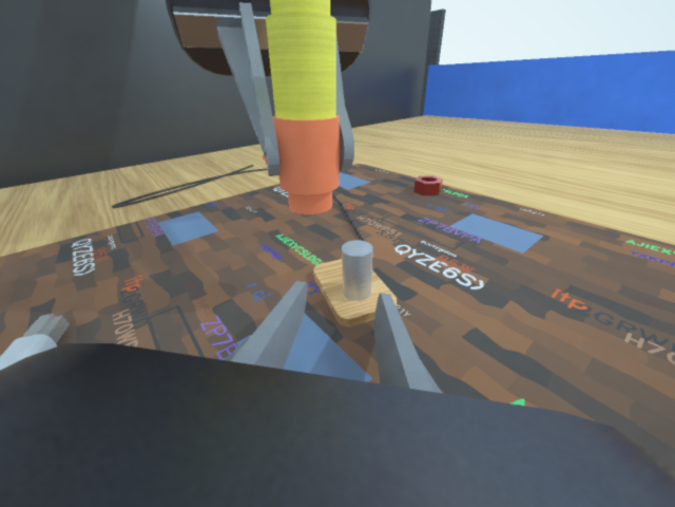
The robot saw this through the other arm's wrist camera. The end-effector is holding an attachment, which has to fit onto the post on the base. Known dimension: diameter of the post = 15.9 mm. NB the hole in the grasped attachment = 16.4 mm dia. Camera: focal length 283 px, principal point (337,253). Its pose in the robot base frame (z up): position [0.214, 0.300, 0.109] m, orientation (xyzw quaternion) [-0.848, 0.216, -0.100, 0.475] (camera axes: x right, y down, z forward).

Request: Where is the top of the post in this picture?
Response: (357,247)
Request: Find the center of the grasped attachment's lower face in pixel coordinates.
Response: (310,206)
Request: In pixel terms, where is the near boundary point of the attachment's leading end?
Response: (309,215)
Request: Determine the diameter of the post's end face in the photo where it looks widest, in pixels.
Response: 31
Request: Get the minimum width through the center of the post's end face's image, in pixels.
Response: 16
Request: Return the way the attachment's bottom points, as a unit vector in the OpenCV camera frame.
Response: [0.00, 0.85, 0.52]
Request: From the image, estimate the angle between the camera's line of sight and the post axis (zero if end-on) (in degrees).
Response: 59.1
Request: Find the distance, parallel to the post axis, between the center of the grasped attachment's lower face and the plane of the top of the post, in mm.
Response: 21 mm
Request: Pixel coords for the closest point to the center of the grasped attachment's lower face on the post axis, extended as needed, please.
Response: (357,208)
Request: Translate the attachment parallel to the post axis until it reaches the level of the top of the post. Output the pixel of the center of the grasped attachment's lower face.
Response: (314,244)
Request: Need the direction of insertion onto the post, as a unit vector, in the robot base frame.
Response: [0.00, 0.00, -1.00]
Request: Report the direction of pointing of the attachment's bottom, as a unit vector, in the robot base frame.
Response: [-0.04, 0.01, -1.00]
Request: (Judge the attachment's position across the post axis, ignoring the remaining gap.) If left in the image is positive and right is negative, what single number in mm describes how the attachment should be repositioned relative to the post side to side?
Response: -22 mm
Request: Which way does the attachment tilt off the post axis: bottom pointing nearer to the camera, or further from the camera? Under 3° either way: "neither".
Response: neither
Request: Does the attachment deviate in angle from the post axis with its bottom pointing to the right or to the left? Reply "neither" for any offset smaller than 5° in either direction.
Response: neither
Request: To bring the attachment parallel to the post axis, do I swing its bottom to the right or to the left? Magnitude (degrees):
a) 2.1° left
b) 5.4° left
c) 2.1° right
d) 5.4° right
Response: c
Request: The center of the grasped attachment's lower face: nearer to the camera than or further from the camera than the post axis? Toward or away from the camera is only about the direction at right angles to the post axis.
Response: Further
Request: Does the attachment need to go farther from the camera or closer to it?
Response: Closer to the camera, by 6 mm.
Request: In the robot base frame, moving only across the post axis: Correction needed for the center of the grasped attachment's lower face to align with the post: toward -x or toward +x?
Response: +x
